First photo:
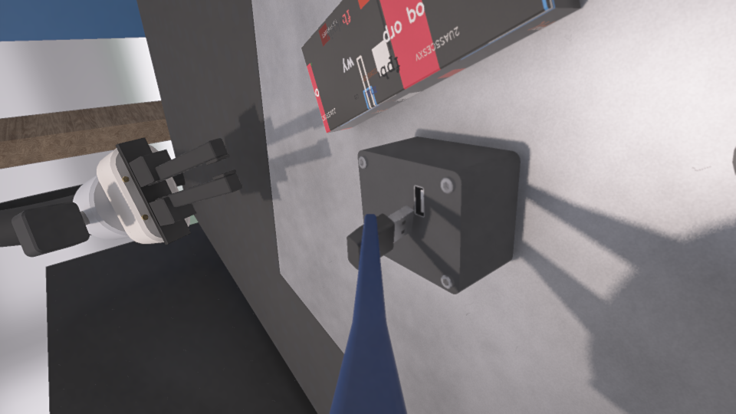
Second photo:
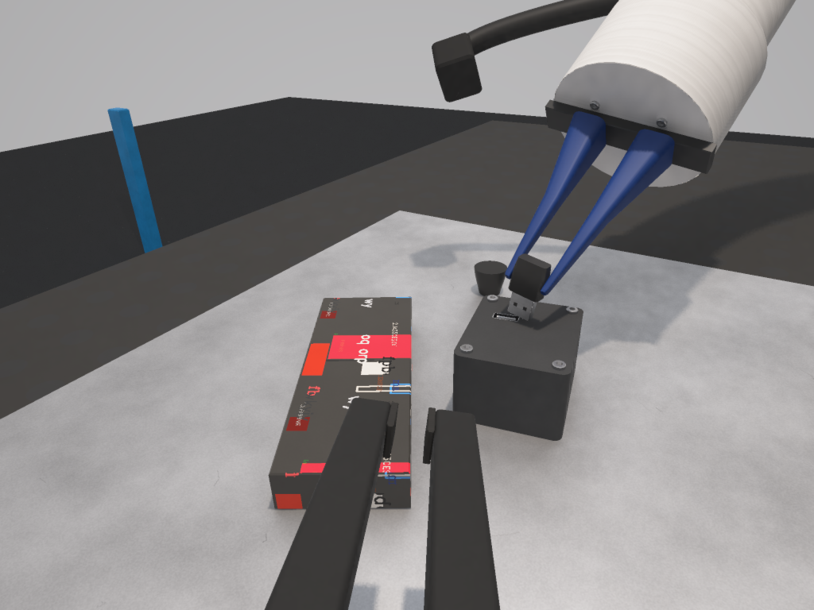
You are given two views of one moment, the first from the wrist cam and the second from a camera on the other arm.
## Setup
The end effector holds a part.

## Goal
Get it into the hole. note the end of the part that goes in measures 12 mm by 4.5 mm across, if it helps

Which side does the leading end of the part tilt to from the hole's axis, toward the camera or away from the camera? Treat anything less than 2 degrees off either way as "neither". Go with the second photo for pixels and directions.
neither

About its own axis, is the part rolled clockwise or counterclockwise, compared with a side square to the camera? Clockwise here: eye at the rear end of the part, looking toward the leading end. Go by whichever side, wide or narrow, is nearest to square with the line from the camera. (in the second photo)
clockwise

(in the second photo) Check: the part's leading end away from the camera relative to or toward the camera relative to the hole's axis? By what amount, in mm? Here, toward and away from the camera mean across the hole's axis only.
toward, 3.3 mm

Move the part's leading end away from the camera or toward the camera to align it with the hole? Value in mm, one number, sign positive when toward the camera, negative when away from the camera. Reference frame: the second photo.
-3.3

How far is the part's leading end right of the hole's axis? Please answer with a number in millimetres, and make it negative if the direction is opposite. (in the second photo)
6.5

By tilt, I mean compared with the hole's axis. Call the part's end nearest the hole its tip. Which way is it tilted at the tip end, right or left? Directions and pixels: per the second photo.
left

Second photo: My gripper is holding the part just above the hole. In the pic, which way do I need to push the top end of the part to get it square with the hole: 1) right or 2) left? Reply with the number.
2

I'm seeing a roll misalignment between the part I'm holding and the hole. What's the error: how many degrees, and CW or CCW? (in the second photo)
19° CW

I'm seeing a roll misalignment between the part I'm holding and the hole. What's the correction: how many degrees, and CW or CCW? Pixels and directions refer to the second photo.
19° CCW
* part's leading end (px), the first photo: x=409, y=218
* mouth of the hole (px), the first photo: x=419, y=201
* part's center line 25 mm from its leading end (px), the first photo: x=362, y=247
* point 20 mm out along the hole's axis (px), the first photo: x=381, y=215
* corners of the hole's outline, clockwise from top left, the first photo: x=414, y=185, x=423, y=188, x=423, y=216, x=415, y=213
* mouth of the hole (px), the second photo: x=506, y=317
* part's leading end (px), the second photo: x=519, y=314
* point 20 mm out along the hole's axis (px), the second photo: x=508, y=281
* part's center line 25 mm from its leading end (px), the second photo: x=532, y=270
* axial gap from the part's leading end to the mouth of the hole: 3.7 mm
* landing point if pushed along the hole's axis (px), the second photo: x=519, y=321
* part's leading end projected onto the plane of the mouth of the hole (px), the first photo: x=415, y=215

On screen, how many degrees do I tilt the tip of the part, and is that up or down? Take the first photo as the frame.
9°, down
